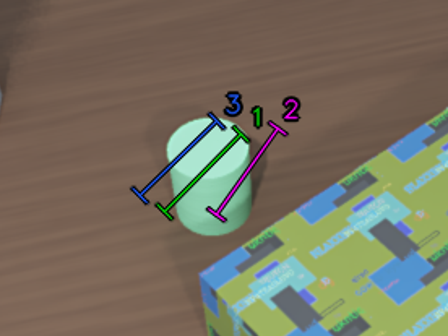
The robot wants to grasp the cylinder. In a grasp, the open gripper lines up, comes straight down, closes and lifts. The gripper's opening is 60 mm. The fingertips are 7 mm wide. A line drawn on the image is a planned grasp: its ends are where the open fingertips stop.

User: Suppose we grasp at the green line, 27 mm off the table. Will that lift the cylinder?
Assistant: Yes.
